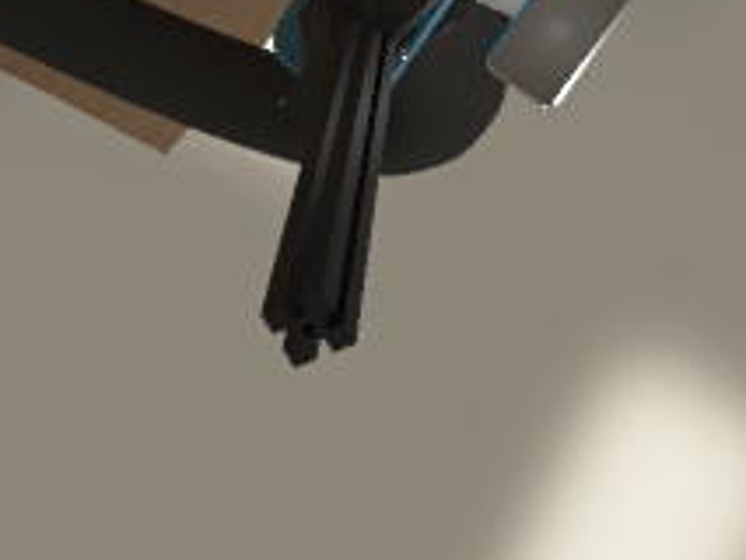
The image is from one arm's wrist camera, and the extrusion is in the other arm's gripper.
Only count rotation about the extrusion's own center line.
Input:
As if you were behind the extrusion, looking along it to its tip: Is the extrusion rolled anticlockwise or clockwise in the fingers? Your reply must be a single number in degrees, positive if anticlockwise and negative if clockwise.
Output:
29.9

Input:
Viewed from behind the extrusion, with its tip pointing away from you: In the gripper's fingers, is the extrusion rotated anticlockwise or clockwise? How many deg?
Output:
Anticlockwise, 29.9 degrees

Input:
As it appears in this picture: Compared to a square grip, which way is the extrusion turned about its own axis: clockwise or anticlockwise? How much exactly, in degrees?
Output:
Clockwise, 29.9 degrees
